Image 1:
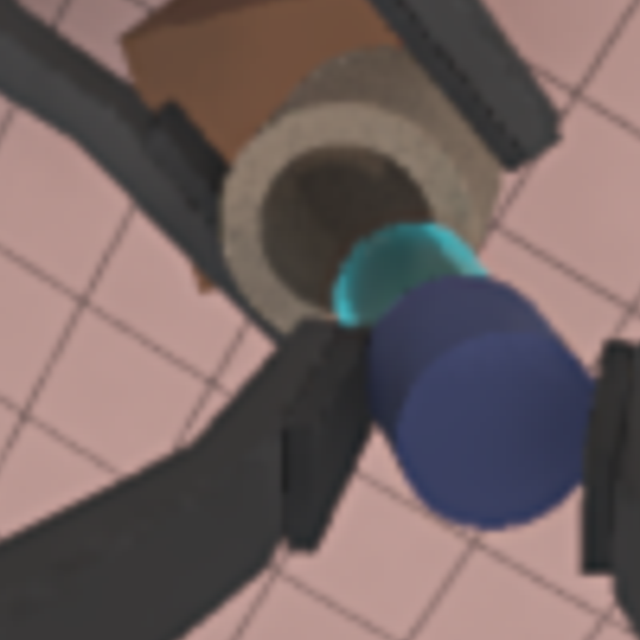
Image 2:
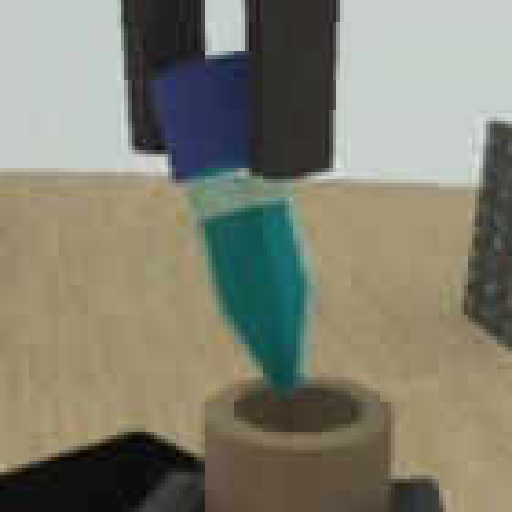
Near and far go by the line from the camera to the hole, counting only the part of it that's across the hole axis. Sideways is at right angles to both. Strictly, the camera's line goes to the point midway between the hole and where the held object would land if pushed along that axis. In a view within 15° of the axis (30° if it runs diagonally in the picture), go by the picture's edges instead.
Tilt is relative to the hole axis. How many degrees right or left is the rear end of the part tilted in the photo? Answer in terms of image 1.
18° right.
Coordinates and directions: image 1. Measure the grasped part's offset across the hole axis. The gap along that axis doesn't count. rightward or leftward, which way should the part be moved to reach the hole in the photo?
leftward
